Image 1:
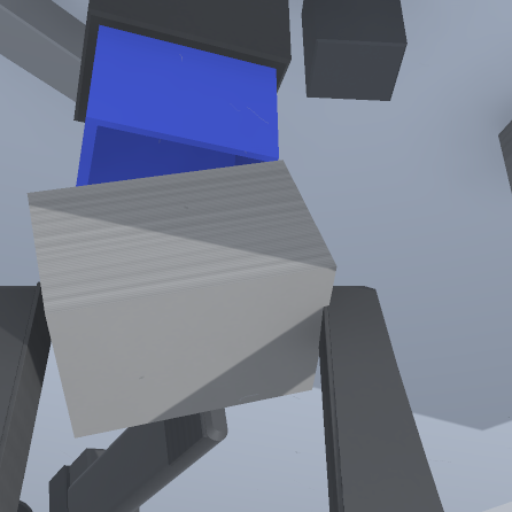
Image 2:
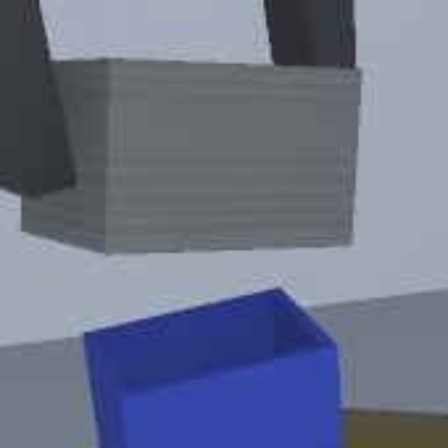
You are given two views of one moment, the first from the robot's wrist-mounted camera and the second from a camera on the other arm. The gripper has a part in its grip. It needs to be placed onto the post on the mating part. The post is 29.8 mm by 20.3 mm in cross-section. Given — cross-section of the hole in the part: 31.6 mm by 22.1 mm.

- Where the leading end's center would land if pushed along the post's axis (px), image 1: (167, 172)
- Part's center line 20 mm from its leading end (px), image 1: (193, 343)
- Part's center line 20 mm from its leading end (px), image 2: (187, 84)
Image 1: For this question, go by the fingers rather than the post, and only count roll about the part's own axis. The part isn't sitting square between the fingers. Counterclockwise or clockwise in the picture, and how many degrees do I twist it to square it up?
Counterclockwise, 3°
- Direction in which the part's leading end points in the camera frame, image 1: [-0.28, -0.75, 0.60]
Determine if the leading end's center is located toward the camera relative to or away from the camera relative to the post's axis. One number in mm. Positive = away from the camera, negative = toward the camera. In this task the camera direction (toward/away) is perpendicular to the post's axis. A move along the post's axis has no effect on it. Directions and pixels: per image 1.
-2.1
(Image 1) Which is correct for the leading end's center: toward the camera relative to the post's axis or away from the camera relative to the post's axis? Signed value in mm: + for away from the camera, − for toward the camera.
-2.1
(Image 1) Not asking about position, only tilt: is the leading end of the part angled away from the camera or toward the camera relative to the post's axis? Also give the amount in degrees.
Away, 12°
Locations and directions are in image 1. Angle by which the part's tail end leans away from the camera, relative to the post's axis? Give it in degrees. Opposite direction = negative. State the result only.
-12
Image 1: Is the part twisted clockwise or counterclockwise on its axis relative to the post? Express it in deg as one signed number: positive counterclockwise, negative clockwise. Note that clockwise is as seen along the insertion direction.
12
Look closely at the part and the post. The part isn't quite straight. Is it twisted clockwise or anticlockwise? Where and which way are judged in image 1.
anticlockwise
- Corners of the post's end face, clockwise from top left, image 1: (86, 116), (279, 158), (242, 235), (73, 203)
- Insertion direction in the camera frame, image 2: [0.13, 0.89, 0.44]
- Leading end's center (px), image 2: (182, 239)
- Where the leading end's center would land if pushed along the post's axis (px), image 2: (192, 335)
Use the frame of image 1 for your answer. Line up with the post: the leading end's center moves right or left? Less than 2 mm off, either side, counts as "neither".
neither
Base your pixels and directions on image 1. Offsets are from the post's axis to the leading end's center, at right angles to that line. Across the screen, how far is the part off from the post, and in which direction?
0.8 mm to the left
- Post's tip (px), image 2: (205, 339)
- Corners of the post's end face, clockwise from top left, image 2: (82, 333), (279, 287), (338, 345), (119, 398)
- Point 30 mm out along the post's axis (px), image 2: (183, 127)
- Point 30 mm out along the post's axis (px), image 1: (162, 342)
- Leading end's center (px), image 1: (163, 244)
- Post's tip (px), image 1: (172, 181)
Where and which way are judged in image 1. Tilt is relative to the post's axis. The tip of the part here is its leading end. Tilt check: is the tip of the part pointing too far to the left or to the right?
left
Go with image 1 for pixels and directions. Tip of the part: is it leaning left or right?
Left.
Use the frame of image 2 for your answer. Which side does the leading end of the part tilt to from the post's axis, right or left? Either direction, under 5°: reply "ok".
Left
